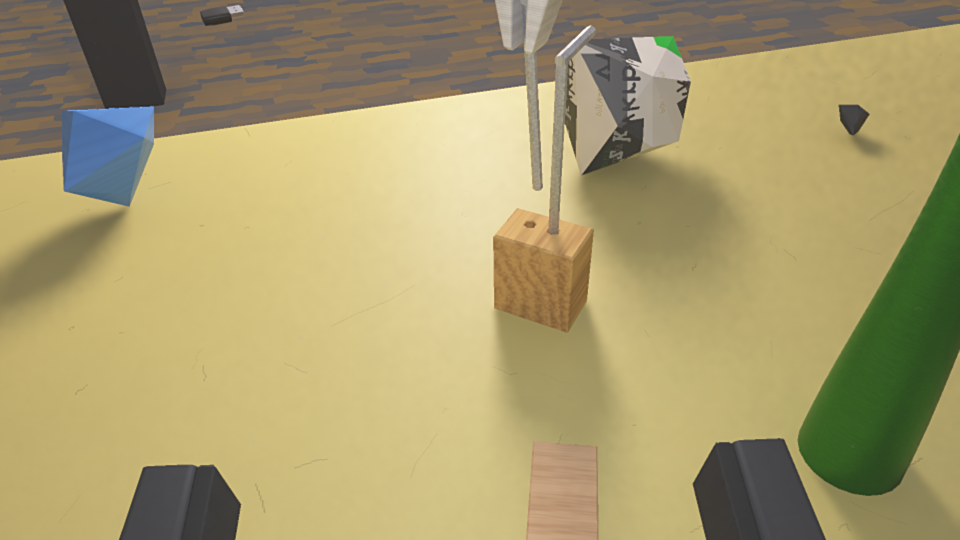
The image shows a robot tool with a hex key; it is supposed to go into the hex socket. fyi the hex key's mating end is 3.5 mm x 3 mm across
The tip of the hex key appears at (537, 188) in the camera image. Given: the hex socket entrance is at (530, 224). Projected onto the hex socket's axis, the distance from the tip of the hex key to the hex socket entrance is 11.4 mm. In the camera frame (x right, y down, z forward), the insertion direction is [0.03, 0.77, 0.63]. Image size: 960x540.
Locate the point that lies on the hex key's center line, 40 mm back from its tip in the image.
(531, 79)
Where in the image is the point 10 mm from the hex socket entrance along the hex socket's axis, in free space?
(530, 199)
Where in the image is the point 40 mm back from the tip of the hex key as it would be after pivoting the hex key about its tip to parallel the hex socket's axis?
(541, 76)
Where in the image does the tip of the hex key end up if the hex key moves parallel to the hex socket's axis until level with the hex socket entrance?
(536, 216)
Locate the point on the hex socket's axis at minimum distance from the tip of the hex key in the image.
(530, 196)
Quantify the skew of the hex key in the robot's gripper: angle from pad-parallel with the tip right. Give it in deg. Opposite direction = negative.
+5.2
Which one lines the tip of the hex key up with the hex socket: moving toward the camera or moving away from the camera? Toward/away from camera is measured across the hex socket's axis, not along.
Toward
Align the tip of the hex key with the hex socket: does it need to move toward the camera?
Yes
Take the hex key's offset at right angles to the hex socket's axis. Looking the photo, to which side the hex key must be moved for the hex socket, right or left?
Left
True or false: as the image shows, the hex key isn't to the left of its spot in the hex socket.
True
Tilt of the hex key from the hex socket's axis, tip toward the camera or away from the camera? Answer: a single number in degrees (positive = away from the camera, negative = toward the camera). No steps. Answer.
+2.3
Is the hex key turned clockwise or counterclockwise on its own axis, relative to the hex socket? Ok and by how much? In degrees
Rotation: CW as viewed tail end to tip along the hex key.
Unclear from this view: probably between 20.0° clockwise and 18.0° counterclockwise. I'd look again from closer, or from another side.
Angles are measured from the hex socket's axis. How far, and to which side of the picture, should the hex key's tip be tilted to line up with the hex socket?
4.1° to the left
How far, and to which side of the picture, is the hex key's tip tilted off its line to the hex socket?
4.1° to the right
